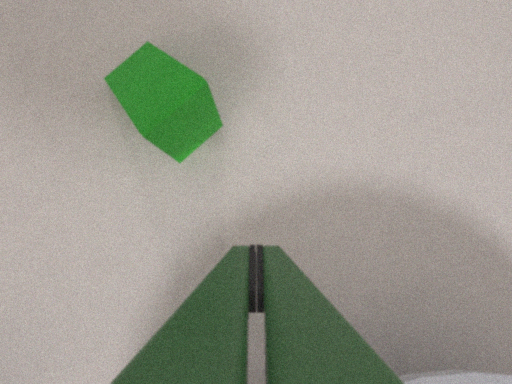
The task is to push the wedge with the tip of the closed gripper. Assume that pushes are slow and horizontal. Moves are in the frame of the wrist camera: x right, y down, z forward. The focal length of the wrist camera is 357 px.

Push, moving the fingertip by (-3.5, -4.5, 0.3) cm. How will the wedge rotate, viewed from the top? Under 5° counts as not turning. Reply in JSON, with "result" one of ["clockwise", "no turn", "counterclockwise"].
{"result": "clockwise"}

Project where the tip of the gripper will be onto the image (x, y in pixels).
(141, 103)

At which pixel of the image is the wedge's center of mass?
(165, 102)
